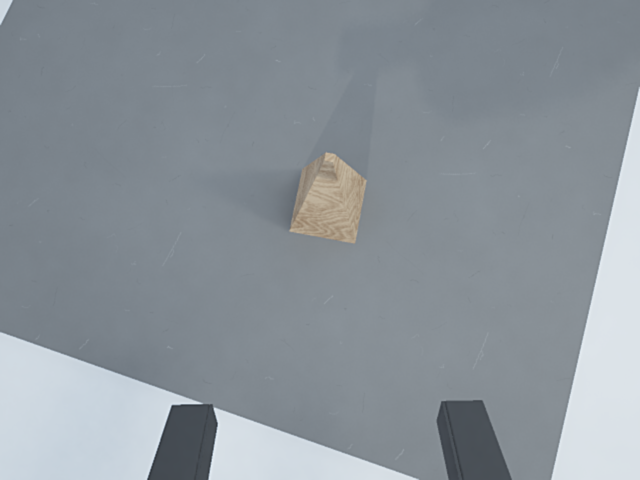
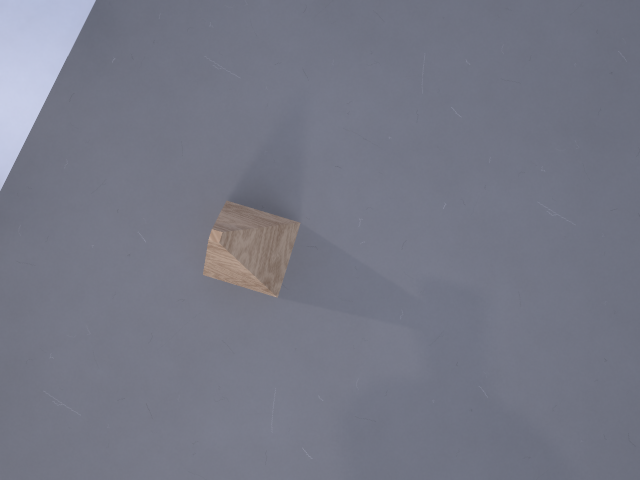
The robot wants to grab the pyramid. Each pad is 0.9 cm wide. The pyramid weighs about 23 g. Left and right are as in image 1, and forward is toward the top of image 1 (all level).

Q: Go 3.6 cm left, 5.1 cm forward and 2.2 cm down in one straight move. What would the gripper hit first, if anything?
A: Nothing
